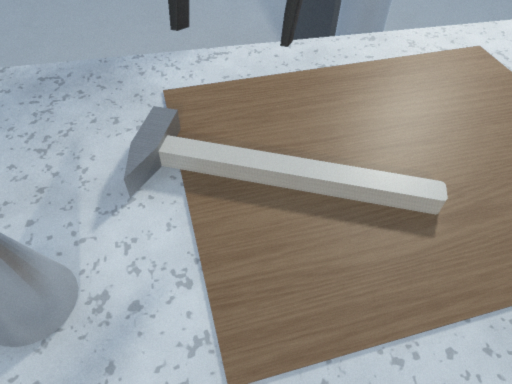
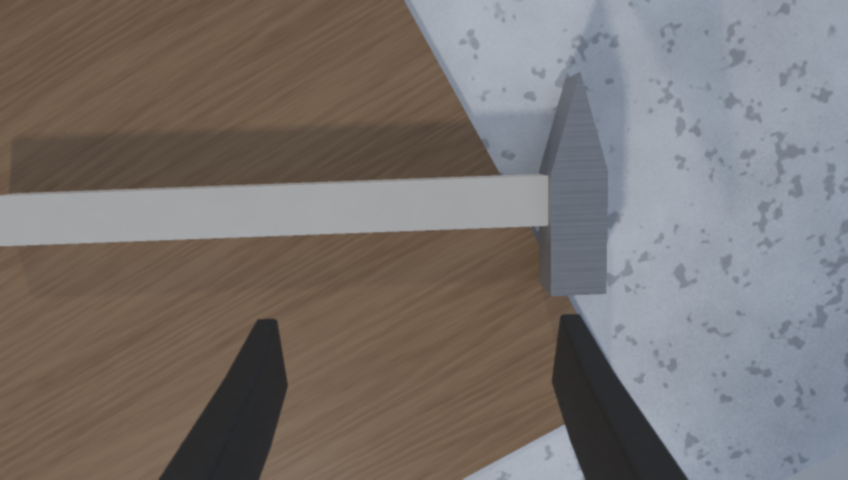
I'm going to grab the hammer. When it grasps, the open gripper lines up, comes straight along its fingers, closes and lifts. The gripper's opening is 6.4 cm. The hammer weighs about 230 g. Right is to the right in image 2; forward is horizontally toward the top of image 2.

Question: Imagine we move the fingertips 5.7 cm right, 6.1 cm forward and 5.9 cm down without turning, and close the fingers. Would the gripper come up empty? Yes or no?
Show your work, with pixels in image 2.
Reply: Open fingertips: [497, 107] and [696, 104]
Their height above the table: 3.3 cm
Way in: clear.
Between the pads: nothing. They close 0.9 cm short of it.
Answer: Yes
